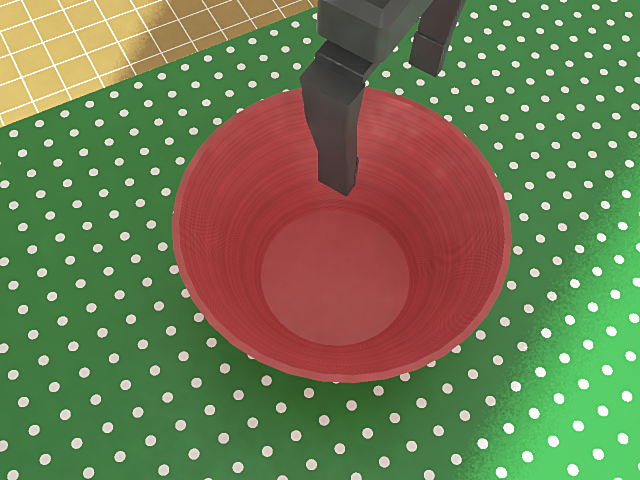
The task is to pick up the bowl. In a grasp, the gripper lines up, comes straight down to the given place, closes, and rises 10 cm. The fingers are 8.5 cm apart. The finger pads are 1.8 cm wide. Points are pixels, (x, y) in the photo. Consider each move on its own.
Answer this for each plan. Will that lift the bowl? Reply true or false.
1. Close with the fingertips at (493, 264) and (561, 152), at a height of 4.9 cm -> false
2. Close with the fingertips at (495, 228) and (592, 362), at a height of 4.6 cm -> false
